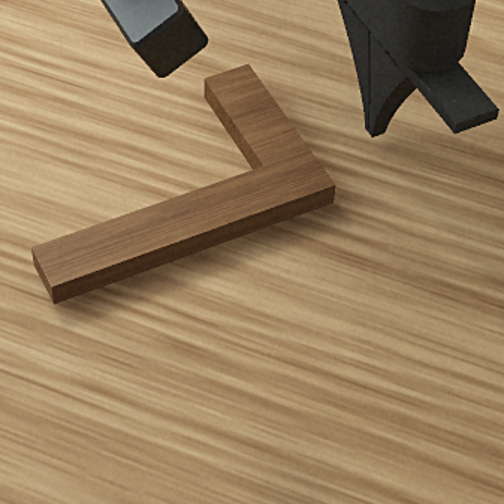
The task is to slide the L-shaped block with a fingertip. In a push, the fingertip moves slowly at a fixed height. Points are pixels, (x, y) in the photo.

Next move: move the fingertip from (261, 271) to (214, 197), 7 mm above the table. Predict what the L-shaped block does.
It slides along with almost no turn.
